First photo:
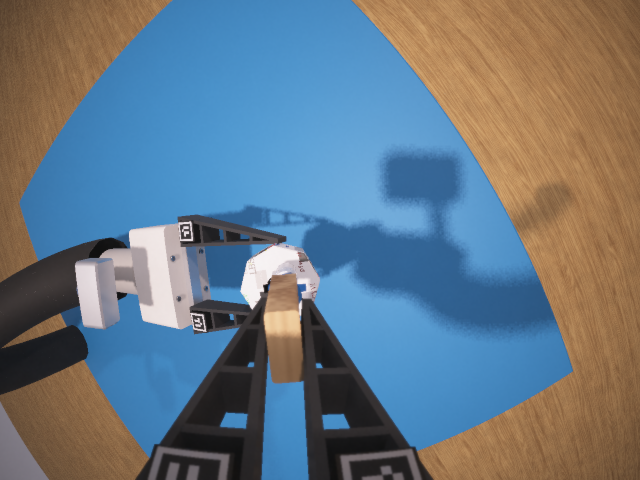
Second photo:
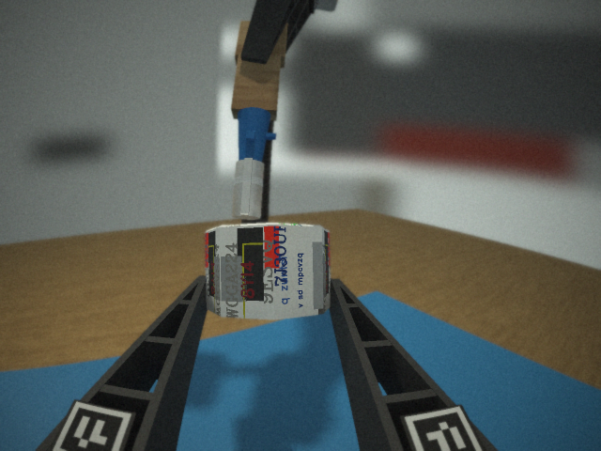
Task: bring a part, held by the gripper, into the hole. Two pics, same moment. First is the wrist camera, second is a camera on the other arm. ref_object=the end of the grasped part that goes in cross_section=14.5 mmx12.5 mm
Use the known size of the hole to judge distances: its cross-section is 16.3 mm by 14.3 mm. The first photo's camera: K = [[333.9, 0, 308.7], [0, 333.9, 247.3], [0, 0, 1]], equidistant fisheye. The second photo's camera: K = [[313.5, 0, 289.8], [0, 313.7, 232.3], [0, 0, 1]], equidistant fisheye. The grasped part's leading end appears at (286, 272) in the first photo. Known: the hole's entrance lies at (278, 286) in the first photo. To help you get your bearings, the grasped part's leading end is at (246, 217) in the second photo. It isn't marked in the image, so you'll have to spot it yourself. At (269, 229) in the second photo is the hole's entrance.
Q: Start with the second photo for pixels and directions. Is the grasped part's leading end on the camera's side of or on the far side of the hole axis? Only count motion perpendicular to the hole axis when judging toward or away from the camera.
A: Far side
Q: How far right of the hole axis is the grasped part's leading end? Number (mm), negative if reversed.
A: -9.7
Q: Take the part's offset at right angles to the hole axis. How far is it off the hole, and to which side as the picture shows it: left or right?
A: 9.7 mm to the left
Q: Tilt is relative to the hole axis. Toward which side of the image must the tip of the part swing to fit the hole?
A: Right
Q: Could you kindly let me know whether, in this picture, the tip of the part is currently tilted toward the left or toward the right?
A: The tip is tilted toward the left.
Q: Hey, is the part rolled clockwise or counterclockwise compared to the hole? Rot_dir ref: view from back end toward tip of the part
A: Clockwise
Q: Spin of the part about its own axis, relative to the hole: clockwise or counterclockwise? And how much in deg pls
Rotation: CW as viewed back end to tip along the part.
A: Clockwise, 4°
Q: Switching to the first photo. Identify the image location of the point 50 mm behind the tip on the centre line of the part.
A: (285, 296)
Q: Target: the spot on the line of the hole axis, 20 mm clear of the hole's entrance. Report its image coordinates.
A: (277, 294)
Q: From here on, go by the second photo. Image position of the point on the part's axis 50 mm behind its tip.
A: (254, 111)
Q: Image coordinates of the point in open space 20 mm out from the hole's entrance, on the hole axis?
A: (269, 181)
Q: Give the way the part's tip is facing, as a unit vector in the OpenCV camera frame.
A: [-0.05, 0.99, -0.10]
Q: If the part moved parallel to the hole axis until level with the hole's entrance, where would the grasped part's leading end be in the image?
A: (246, 231)
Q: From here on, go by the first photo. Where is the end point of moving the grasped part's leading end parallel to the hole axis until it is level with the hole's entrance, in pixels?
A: (286, 270)
